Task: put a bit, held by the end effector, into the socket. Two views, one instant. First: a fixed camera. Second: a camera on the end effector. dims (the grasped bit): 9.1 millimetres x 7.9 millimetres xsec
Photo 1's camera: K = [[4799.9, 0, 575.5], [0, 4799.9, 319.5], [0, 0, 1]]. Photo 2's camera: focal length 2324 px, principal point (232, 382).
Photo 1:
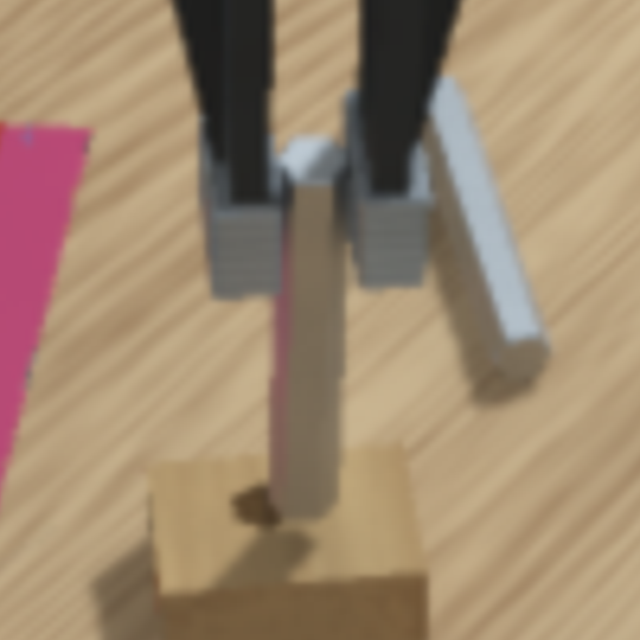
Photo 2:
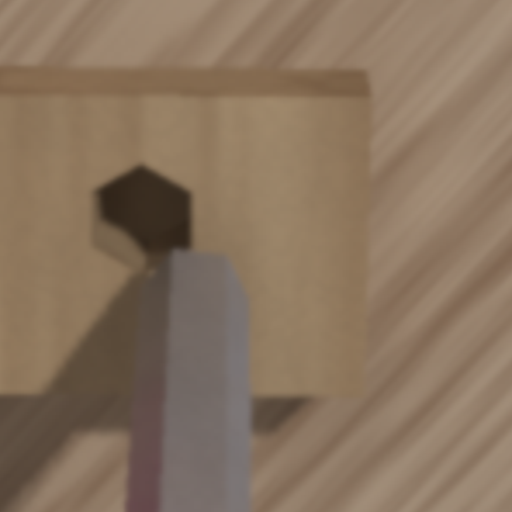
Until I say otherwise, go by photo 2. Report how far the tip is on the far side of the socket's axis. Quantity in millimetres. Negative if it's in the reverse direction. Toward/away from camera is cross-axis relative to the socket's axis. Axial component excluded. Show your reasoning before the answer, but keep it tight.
Photo 2: tip at (194, 290), socket at (142, 219)
Photo 1: tip at (303, 501), socket at (265, 505)
Let g be the gap along the axis, d the offset away from photo 2's camera, and s the offset to the right in photo 2
s ≈ 5.3 mm
In photo 2 it looks 4.9 mm out along the axis: 0.26 g + 0.96 d - 0.05 s = 4.9
In photo 1 it looks 0.4 mm out along the axis: 0.77 g - 0.63 d - 0.05 s = 0.4
Solving: g = 4.3 mm, d = 4.2 mm
So: 4.2
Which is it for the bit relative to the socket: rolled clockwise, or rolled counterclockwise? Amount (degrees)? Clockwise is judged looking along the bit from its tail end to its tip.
24° counterclockwise
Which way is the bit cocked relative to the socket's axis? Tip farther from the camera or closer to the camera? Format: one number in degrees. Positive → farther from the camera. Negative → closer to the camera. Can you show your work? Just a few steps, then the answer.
Tip at (194, 290)
30 mm back along its center line: (189, 489)
If it were straight, that would be at (181, 409)
The difference has a component of 81.9 px farther from the camera
At about 13.01 px/mm, that's 81.9 / 13.01 = 6.3 mm
Its tail end leans asin(6.3 / 30) = 12° that way, so its tip points closer to the camera
So: -12
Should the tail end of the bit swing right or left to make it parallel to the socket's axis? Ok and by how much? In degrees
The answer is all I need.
3° left
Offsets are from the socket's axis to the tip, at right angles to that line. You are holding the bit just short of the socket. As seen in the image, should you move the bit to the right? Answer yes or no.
No
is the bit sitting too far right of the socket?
yes
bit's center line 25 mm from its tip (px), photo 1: (307, 375)
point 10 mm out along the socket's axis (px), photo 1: (263, 445)
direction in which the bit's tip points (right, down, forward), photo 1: [-0.06, 0.65, 0.76]
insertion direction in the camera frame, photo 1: [-0.01, 0.80, 0.60]
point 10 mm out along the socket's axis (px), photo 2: (135, 251)
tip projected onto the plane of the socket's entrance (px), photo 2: (196, 276)
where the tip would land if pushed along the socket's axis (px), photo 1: (304, 527)
